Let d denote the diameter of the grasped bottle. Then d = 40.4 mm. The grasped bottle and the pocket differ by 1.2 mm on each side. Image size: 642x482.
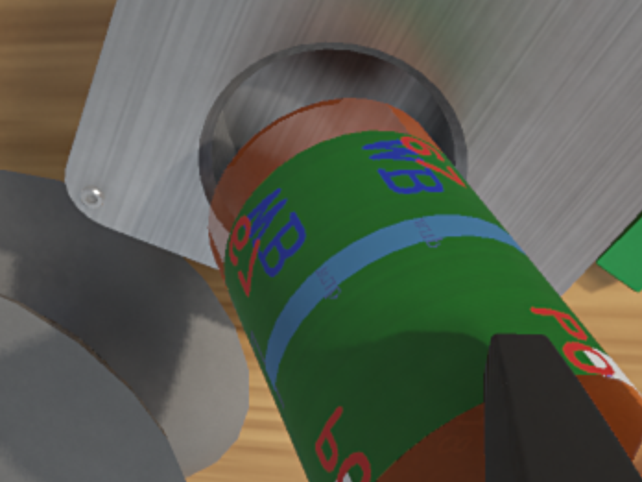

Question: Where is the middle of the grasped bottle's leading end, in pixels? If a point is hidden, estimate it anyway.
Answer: (325, 206)

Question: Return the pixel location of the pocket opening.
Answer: (334, 174)

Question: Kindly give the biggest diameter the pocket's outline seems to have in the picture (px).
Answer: 246 px

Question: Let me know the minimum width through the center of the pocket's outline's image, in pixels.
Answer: 214 px

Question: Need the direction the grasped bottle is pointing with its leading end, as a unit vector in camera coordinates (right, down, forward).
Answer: [-0.38, -0.70, 0.60]

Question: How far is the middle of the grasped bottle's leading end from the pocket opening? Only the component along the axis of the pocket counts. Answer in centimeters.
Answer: 1.00 cm

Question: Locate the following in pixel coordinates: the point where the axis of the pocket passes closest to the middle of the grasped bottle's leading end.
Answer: (333, 208)

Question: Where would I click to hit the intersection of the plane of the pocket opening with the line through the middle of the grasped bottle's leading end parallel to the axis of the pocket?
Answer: (326, 173)

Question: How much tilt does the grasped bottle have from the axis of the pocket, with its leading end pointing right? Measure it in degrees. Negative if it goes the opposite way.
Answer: -21

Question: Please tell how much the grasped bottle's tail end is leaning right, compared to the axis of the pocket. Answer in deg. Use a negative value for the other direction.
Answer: +21

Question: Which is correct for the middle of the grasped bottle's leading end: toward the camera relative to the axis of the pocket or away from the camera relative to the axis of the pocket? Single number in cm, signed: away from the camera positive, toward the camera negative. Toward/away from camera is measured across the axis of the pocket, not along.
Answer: -0.02

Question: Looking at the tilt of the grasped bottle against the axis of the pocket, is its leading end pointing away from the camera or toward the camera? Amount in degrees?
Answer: Toward, 1°

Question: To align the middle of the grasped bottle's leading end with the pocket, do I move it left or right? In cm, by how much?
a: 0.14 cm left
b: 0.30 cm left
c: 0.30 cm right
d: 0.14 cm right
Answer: d

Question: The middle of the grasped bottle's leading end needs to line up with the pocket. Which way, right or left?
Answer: Right
